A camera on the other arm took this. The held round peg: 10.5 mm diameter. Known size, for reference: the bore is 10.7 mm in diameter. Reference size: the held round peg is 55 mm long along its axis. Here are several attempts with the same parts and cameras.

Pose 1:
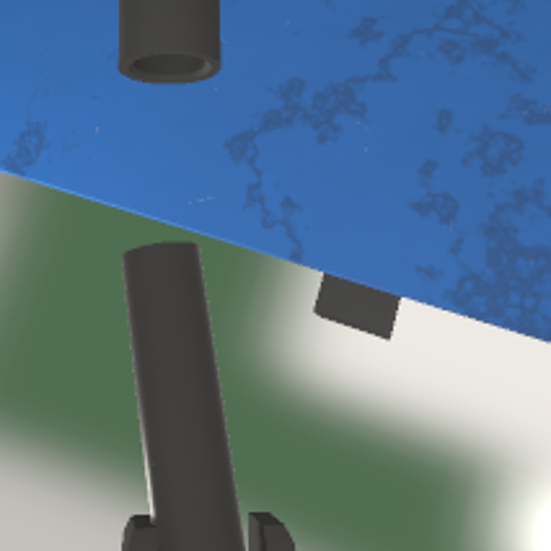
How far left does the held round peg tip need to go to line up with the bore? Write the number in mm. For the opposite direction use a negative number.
-1.5
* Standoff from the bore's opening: 26.7 mm

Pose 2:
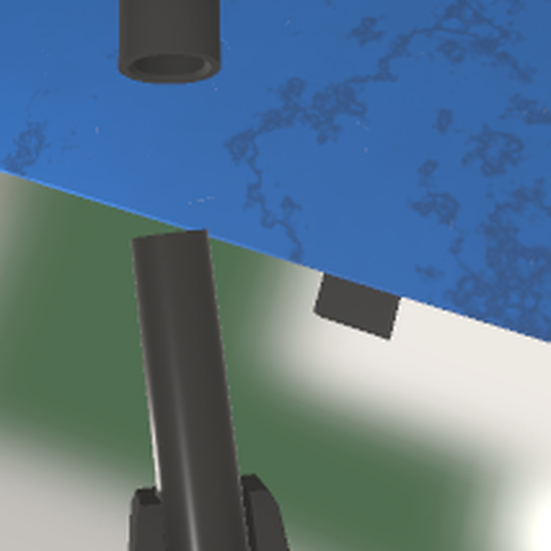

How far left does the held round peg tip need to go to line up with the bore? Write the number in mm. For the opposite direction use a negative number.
-0.2
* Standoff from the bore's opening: 24.4 mm

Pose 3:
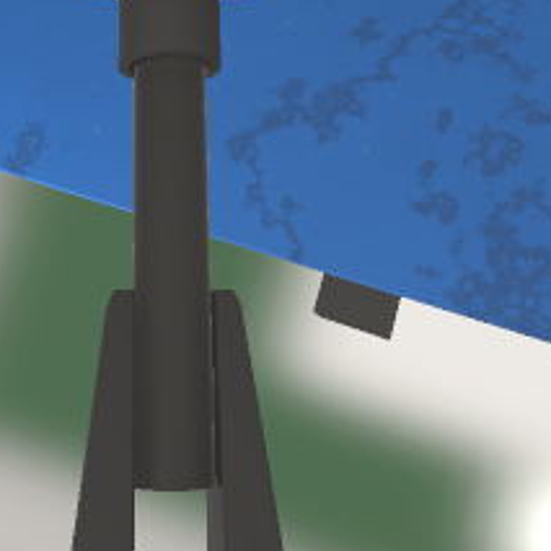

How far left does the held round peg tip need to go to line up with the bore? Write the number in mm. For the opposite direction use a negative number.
0.0
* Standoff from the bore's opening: 0.1 mm

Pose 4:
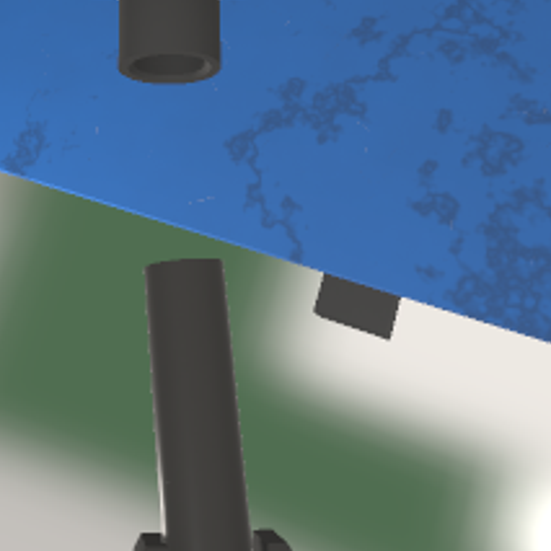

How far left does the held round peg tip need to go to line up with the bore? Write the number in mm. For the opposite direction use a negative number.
1.7
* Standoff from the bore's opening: 28.5 mm

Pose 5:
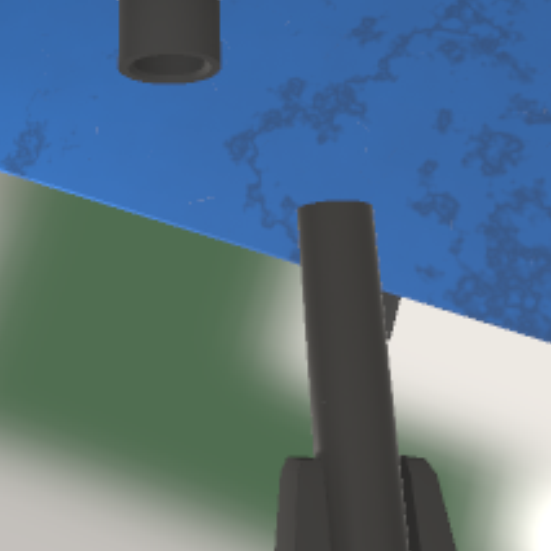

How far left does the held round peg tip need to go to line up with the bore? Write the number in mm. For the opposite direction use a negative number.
22.7
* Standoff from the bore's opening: 20.4 mm

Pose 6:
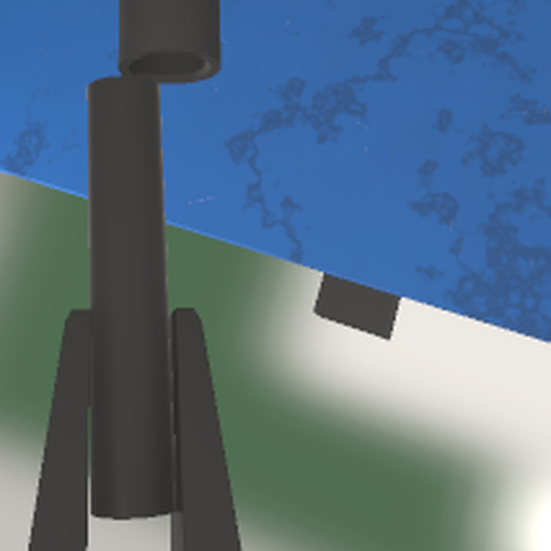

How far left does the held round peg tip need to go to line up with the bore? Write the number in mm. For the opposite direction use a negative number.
-6.7
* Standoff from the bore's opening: 3.0 mm

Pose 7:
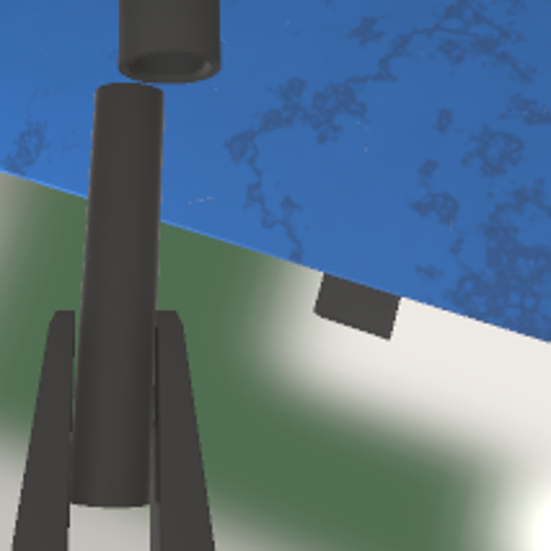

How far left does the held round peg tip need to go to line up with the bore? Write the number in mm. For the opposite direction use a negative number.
-5.9
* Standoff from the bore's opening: 2.5 mm
